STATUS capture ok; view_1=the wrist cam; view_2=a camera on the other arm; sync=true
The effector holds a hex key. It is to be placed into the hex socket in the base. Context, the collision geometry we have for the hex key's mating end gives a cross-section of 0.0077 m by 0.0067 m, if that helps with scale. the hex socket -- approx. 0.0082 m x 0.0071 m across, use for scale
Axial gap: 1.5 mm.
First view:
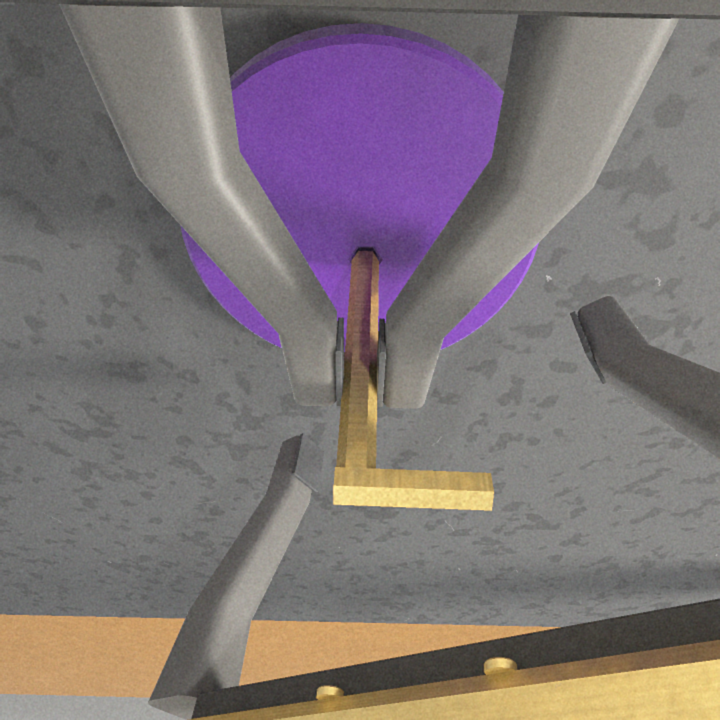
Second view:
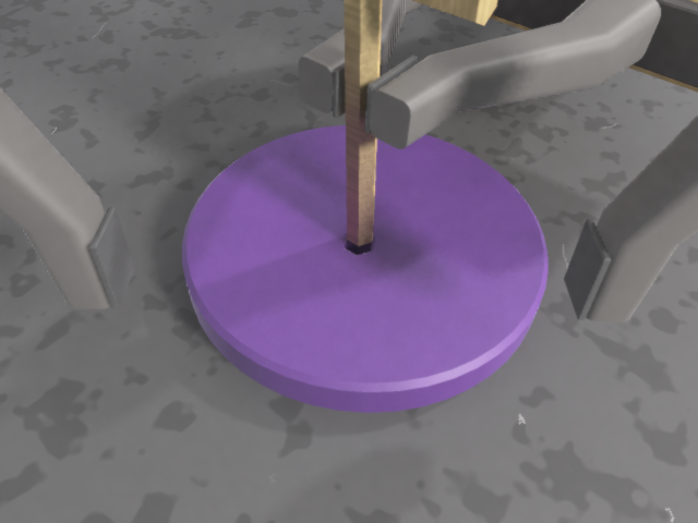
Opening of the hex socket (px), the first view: [365, 259]
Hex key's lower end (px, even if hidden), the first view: [365, 260]
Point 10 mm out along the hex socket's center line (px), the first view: [365, 280]
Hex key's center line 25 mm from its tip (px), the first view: [362, 319]
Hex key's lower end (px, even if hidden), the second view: [360, 236]
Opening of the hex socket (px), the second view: [358, 242]
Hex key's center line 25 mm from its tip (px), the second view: [361, 165]
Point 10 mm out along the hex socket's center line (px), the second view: [359, 215]
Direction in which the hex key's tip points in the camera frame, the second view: [0.01, 0.65, 0.76]
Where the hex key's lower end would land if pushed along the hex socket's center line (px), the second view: [360, 240]
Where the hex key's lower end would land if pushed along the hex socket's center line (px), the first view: [365, 257]

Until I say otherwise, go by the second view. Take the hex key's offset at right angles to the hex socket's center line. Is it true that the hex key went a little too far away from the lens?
Yes

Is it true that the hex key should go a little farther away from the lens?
No

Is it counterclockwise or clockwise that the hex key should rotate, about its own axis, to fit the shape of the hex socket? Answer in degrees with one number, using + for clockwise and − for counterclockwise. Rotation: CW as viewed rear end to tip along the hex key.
-1

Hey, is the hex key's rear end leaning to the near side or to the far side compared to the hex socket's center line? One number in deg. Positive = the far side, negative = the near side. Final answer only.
-1

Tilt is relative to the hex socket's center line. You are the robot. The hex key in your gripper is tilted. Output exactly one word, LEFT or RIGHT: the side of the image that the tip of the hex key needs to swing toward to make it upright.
LEFT
